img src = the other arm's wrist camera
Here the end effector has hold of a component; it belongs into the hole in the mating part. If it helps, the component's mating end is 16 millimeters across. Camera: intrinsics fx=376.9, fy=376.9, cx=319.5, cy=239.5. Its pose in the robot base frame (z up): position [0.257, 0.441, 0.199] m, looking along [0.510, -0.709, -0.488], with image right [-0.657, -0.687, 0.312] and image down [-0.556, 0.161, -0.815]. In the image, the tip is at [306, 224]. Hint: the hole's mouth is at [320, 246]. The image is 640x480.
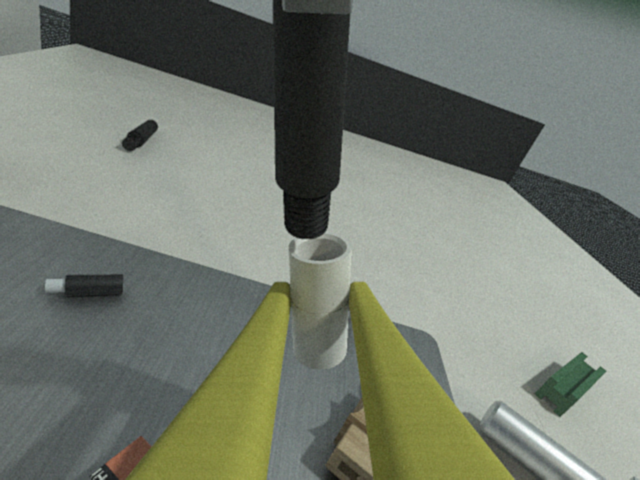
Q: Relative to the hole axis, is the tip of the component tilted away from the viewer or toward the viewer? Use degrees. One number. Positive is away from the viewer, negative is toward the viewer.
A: +16.5
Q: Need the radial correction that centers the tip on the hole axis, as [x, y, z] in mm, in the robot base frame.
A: [-3.0, -3.4, 1.5]
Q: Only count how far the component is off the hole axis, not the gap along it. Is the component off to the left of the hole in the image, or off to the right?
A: It's off to the left.
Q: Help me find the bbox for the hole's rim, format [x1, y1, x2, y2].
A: [296, 235, 343, 258]
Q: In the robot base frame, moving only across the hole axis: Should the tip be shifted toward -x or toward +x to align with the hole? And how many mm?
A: 3.0 mm -x
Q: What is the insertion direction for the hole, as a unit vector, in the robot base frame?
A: [-0.23, -0.21, -0.95]
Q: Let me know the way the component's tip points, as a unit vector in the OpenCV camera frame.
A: [-0.04, 0.69, 0.72]
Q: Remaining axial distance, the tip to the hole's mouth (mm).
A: 8.9 mm
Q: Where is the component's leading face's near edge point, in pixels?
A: [306, 239]
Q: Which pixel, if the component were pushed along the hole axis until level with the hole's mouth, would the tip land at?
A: [306, 246]
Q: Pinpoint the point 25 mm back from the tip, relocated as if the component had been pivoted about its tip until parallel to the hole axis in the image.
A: [304, 155]
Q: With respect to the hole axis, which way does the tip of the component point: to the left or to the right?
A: Left
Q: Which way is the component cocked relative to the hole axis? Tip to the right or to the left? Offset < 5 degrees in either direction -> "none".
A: none
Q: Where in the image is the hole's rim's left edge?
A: [296, 246]
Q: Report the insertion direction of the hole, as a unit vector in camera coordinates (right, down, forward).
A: [0.00, 0.87, 0.50]
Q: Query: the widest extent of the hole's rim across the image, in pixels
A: 46
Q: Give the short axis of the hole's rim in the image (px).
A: 24
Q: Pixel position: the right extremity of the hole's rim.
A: [343, 246]
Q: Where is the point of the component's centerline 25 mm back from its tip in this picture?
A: [307, 165]
